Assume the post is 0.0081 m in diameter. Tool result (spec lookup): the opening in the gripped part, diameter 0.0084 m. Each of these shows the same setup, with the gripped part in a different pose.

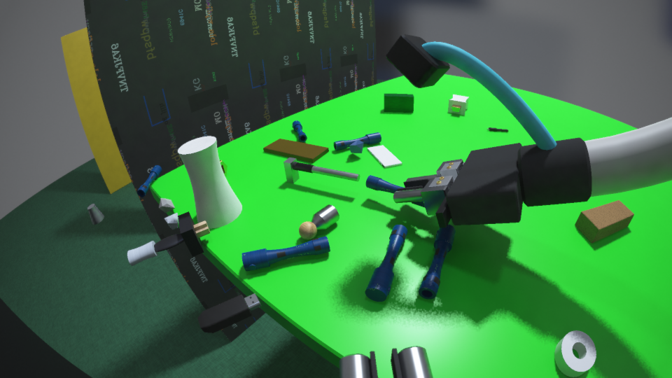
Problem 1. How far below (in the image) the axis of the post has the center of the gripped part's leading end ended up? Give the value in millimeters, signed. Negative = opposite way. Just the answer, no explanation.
1.3

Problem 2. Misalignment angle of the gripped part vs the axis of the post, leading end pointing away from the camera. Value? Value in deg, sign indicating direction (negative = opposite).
9.0

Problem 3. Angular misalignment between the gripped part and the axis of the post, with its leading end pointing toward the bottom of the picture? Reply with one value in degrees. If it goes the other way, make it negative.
-5.3

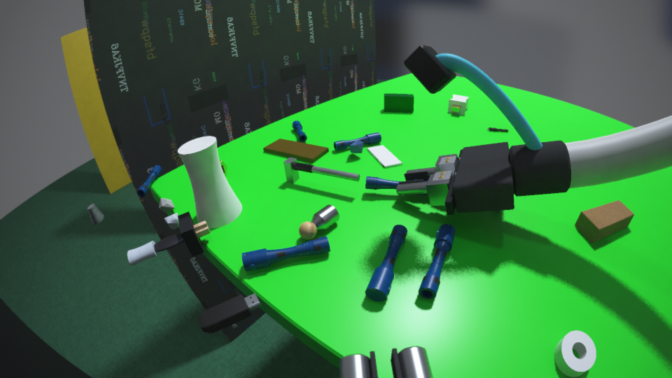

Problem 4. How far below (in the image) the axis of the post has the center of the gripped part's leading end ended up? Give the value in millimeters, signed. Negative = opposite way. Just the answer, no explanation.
3.1

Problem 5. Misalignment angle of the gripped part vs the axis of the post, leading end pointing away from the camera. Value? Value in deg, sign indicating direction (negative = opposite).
-14.7

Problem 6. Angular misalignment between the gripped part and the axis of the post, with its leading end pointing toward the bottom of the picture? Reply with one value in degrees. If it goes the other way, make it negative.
6.3

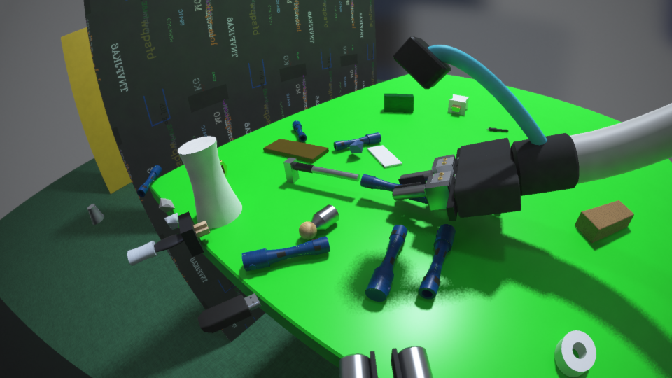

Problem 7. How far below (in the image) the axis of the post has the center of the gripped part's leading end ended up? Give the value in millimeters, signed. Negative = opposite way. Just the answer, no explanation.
1.4

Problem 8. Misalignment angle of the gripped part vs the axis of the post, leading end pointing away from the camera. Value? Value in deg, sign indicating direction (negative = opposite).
-1.2

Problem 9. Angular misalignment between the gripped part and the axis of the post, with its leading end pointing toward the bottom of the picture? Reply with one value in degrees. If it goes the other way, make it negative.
-2.0

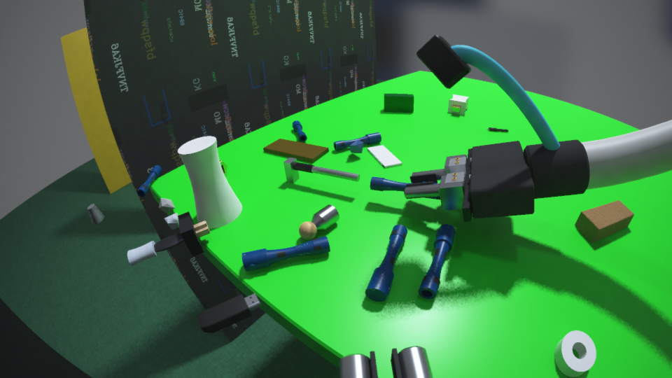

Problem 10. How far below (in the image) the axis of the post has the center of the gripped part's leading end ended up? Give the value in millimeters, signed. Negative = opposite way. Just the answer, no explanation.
2.7

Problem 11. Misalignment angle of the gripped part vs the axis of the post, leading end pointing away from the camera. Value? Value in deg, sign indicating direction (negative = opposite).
-4.3

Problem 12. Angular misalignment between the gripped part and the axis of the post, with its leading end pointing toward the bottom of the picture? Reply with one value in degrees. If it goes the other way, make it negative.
4.4
